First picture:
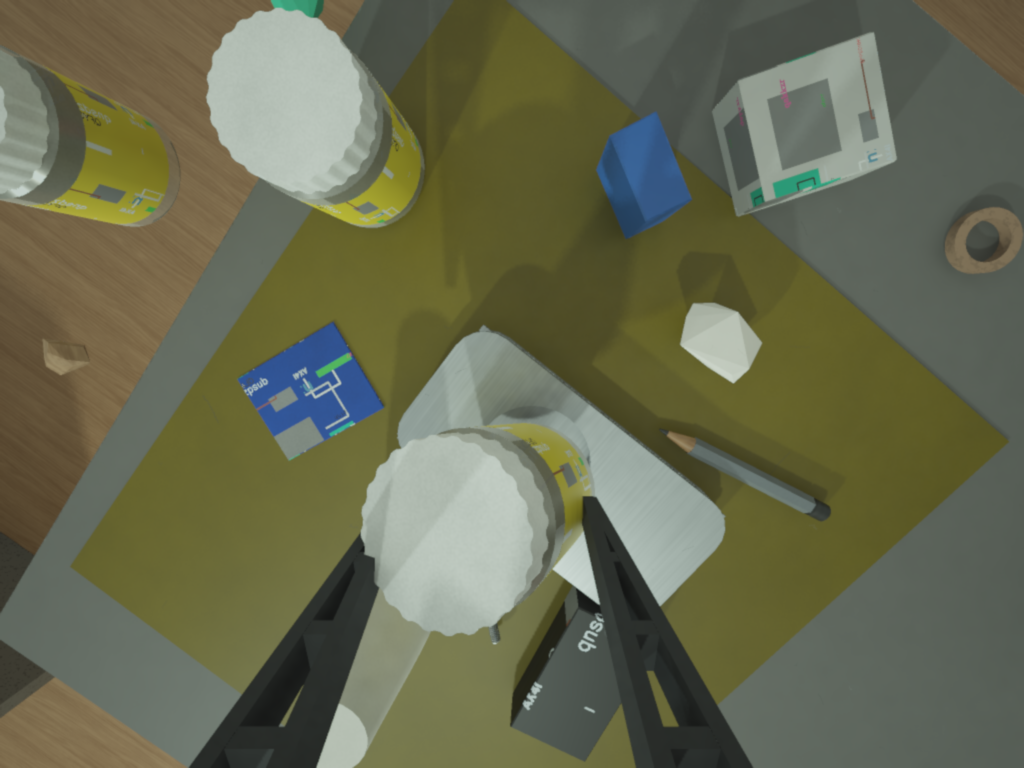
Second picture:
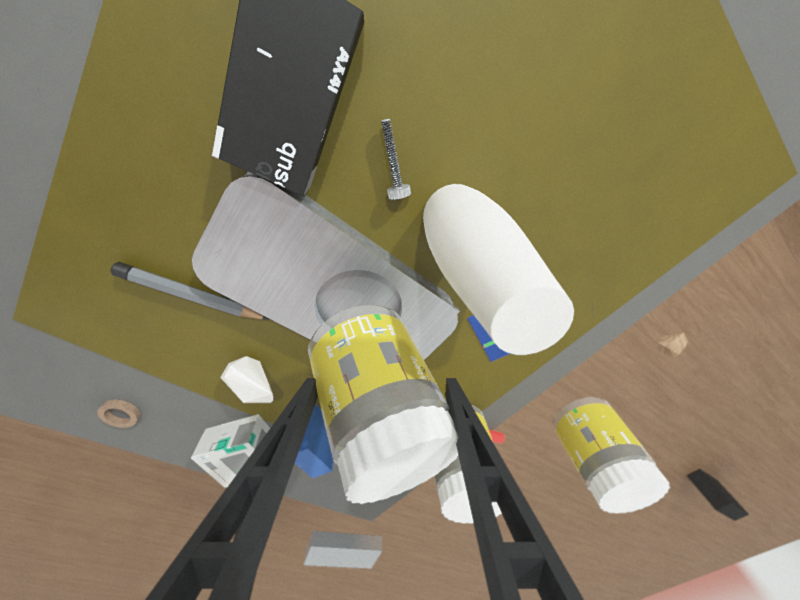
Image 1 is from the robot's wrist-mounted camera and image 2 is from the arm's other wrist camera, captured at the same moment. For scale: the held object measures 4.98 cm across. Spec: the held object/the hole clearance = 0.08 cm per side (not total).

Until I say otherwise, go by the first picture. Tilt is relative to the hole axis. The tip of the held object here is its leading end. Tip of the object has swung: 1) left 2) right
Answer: 2

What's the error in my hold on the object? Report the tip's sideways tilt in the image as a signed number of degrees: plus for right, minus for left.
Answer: 18°

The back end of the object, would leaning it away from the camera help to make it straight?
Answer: Yes
